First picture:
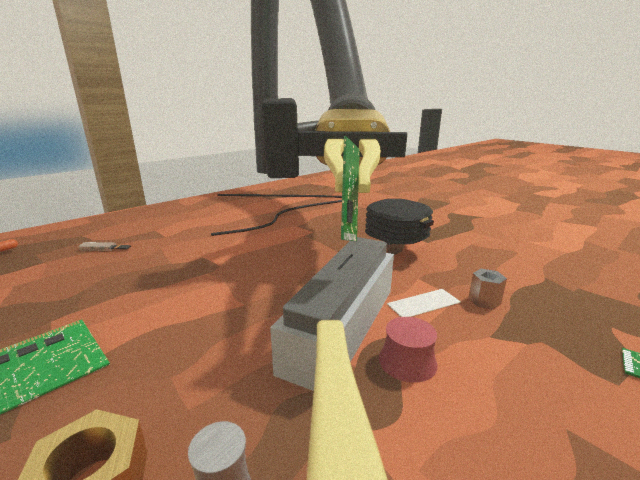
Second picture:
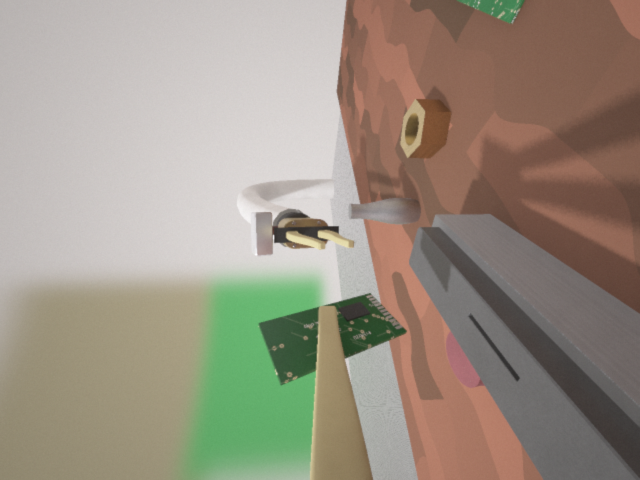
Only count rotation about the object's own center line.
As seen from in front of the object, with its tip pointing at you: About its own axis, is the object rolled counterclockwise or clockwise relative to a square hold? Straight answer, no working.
Counterclockwise

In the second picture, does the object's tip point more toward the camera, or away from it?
Away

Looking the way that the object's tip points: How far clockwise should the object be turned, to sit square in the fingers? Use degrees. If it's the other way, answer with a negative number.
-19

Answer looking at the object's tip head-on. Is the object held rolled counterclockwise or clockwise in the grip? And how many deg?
Counterclockwise, 19°
